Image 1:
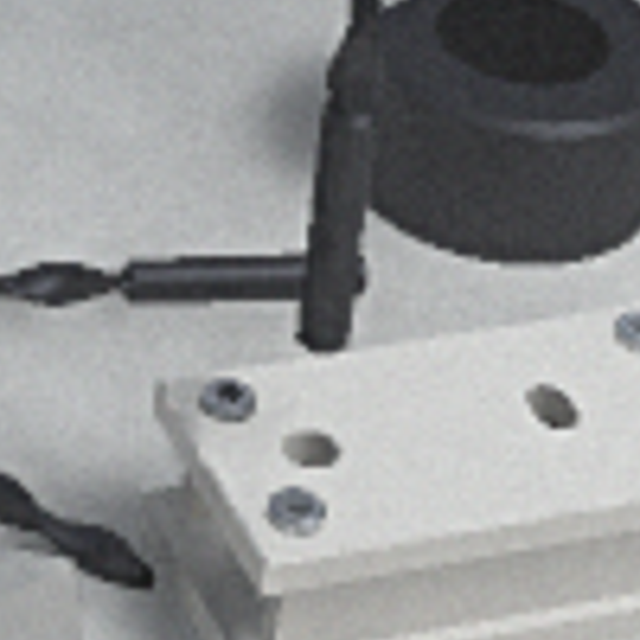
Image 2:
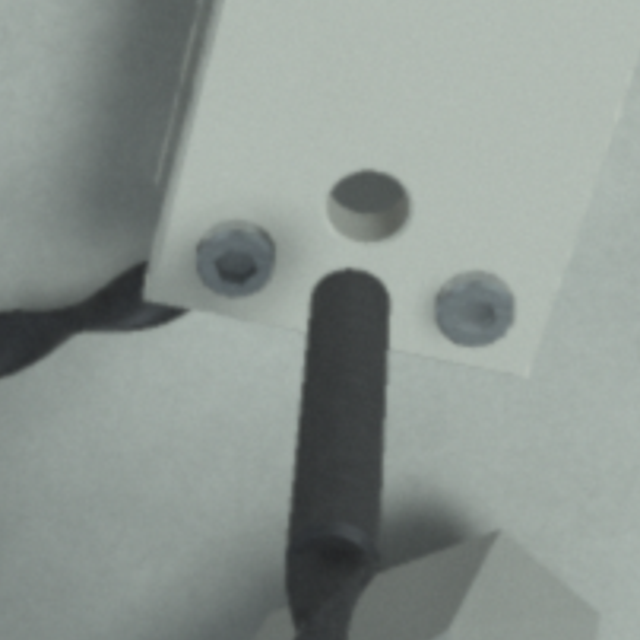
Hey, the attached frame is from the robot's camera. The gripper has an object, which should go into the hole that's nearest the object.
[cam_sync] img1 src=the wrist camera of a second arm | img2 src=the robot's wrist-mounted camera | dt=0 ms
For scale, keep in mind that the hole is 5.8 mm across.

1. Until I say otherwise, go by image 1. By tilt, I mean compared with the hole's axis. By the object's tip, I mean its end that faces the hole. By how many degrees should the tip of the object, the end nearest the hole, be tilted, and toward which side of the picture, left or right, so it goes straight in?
2° to the left
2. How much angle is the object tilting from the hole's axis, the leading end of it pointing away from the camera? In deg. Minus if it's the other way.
-2
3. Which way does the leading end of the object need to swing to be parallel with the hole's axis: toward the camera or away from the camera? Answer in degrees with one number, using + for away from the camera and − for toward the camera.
+2
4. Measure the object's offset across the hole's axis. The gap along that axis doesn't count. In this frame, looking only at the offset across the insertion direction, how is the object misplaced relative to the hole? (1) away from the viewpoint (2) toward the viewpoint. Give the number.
1
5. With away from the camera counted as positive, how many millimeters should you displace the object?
-1 mm
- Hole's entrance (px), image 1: (310,447)
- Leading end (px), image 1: (322,342)
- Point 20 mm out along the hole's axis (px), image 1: (336,290)
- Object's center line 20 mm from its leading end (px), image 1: (342,174)
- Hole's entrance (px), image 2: (367,209)
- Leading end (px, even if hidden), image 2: (350,298)
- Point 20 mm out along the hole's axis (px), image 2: (373,371)
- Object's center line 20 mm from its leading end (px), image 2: (337,482)
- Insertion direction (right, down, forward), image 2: [0.00, -0.52, 0.86]
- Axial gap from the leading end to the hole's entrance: 12 mm
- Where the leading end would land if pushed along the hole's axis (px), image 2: (348,202)
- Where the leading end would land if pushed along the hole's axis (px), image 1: (306,438)
